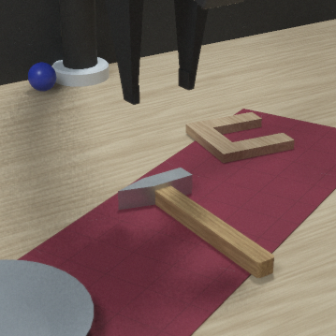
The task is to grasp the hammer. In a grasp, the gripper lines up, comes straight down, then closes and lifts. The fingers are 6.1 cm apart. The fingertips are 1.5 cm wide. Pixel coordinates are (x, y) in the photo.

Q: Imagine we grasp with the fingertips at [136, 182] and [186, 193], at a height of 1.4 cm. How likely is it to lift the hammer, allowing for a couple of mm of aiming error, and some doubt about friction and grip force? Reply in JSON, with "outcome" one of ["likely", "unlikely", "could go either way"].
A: {"outcome": "could go either way"}
